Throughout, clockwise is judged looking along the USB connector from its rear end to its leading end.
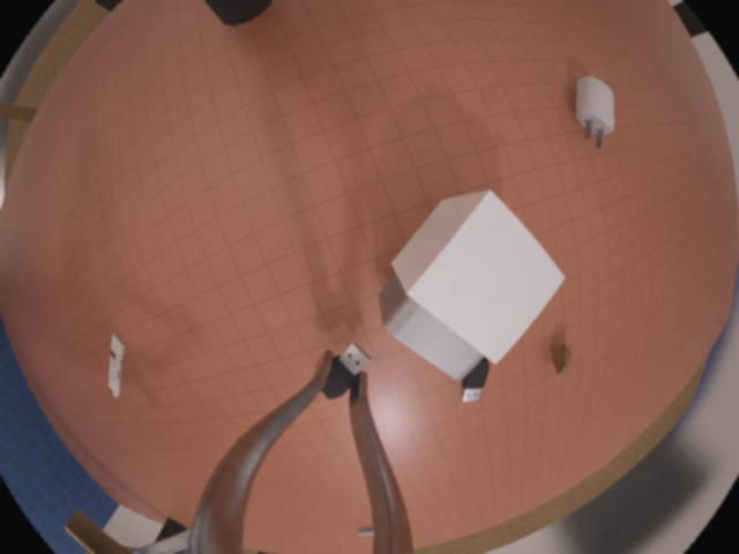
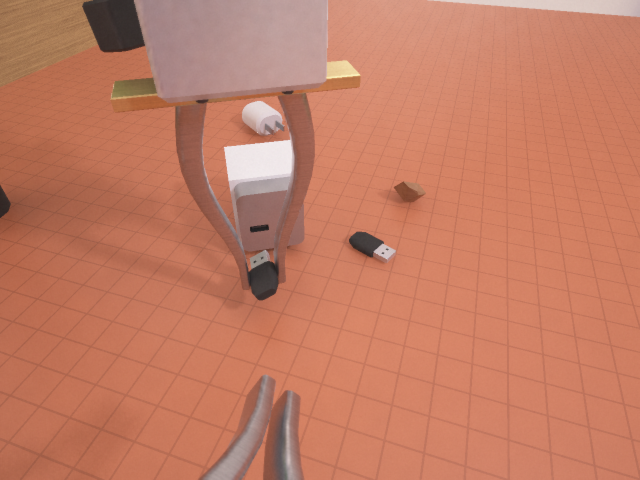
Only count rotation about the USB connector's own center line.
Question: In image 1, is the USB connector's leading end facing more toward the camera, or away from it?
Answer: Toward
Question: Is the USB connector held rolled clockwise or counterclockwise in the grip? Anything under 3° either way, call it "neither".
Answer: Counterclockwise
